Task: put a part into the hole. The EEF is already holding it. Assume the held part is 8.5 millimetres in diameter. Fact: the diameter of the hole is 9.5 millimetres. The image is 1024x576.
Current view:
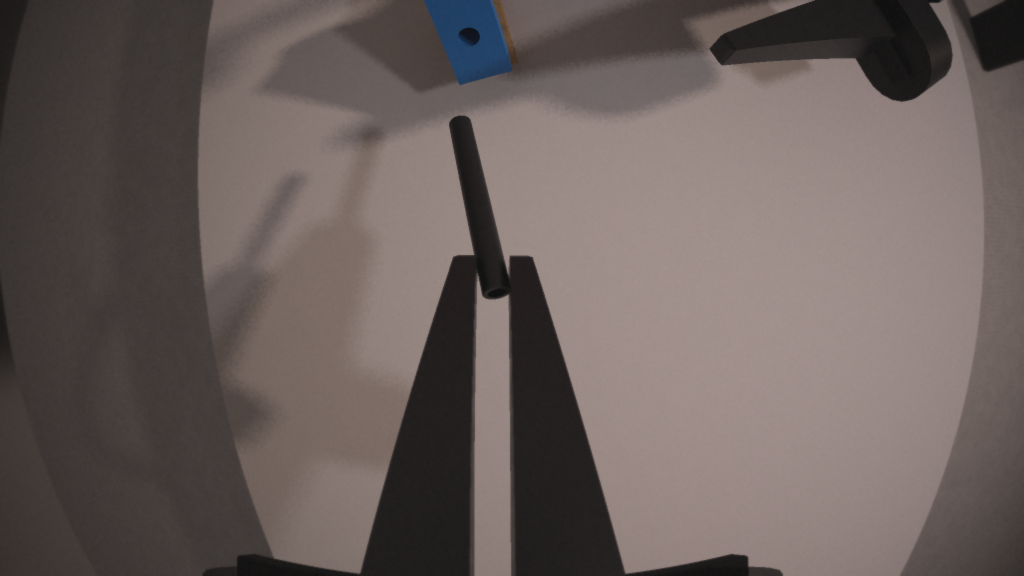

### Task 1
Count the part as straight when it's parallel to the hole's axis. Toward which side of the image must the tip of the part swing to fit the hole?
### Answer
Right
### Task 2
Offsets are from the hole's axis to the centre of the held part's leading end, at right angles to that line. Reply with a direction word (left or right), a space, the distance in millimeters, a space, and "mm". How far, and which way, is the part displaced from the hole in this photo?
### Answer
left 4.4 mm
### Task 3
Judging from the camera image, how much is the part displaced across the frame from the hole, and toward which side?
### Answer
4.4 mm toward the left
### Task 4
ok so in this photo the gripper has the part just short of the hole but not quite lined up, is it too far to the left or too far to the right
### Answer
too far to the left
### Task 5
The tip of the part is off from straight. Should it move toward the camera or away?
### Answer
away
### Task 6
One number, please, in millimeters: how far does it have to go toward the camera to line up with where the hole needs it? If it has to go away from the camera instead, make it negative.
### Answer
+16.2 mm
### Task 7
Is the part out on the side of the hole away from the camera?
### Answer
Yes
